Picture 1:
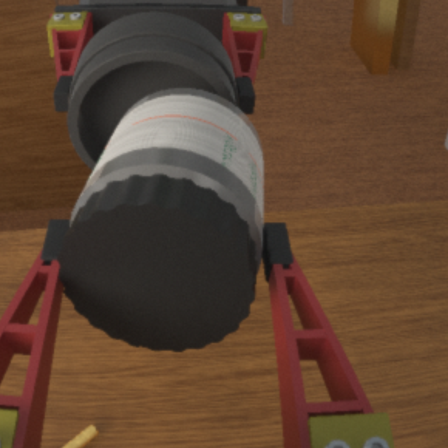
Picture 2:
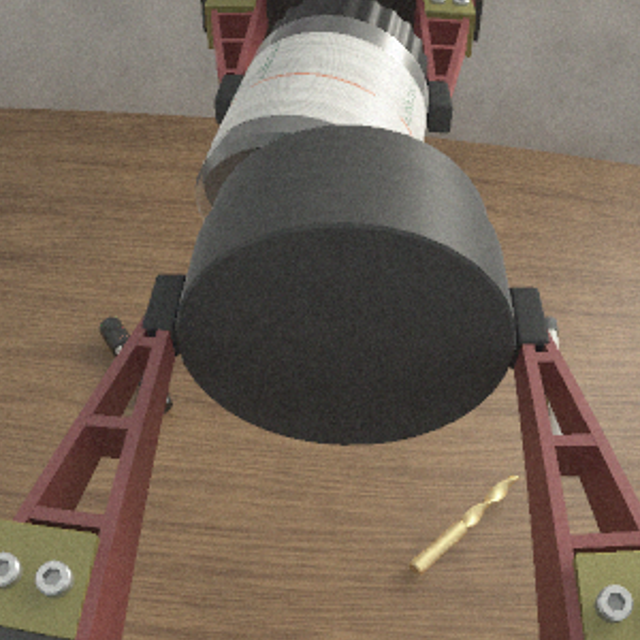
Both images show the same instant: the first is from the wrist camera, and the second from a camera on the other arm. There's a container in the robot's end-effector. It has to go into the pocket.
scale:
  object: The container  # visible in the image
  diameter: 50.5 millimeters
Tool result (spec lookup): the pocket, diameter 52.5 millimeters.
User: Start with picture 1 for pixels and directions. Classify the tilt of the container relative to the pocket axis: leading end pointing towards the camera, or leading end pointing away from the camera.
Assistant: Away
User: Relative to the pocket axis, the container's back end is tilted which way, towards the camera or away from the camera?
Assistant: Towards
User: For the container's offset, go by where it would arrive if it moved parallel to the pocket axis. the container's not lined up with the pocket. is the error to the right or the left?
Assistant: to the right
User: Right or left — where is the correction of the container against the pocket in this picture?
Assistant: Left
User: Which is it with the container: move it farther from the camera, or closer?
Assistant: Move it closer to the camera, 4.0 mm.
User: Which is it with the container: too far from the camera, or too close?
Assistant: Too far from the camera, 4.0 mm.
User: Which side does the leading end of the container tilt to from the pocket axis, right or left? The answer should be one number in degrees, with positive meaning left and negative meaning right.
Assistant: -9
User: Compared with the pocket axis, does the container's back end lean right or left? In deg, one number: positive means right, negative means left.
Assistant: -9
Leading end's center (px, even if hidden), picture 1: [187, 155]
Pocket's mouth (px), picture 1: [152, 128]
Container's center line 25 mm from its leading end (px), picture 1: [177, 196]
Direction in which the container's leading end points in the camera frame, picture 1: [0.21, -0.61, 0.77]
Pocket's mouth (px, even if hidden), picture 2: [349, 242]
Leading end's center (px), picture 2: [297, 222]
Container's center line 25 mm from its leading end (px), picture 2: [319, 151]
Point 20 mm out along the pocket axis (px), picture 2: [351, 185]
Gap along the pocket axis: 10.5 mm
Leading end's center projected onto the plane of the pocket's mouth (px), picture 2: [293, 253]
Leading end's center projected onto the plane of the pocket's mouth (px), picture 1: [187, 138]
